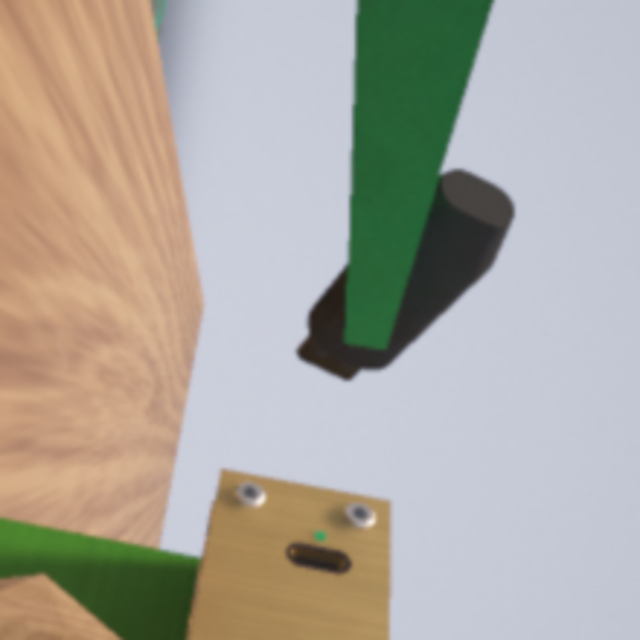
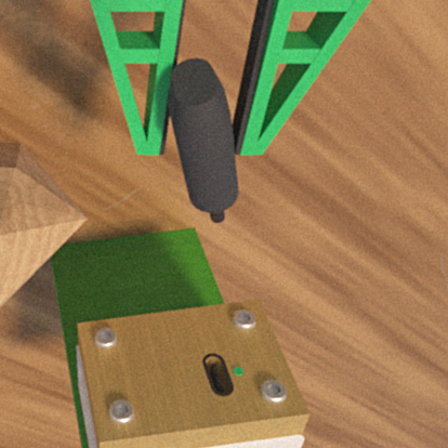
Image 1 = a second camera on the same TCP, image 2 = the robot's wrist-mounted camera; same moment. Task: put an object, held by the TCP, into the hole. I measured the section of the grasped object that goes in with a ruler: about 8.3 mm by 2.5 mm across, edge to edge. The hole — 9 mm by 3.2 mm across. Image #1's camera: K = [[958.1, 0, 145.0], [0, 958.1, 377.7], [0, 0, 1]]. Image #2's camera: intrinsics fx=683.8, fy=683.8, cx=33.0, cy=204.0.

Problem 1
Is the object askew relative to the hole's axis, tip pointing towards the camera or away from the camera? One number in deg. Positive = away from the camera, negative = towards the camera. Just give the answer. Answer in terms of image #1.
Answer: 13
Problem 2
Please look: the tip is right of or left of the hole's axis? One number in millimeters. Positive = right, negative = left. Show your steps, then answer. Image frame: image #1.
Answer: Tip at (324, 364), hole at (318, 558)
Gap along the axis ≈ 43.2 mm
Pushed straight in, it lands at (270, 564)
Its miss has a component of 44.6 px left
Scale that way ≈ 6.42 px/mm
Offset = 44.6 / 6.42 = 6.9 mm
Answer: -6.9
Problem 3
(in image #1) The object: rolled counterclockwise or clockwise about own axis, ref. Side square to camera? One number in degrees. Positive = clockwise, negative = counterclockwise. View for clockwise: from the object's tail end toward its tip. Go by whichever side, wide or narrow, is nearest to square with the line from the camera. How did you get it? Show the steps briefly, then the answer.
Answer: Across its tip, its midline runs from (295, 350) to (353, 377)
Square to the camera, that would run from (300, 342) to (348, 385)
So it's rolled about 21° counterclockwise
Answer: -21
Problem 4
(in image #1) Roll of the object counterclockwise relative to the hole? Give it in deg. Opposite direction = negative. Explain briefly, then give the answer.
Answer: Across its tip, its midline runs from (295, 350) to (353, 377)
Matched to the hole, that would run from (295, 353) to (353, 375)
So it's rolled about 6° clockwise
Answer: -6
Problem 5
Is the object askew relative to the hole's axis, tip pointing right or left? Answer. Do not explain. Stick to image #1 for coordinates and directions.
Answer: left
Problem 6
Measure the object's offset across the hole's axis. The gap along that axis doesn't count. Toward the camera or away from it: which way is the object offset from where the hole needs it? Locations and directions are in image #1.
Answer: Toward
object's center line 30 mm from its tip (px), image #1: (453, 225)
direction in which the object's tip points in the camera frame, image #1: [-0.27, 0.45, 0.85]
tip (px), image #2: (214, 203)
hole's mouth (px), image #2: (217, 374)
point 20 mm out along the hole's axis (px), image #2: (229, 315)
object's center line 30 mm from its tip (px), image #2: (197, 101)
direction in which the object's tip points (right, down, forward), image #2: [0.30, 0.47, 0.83]
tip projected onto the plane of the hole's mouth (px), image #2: (194, 346)
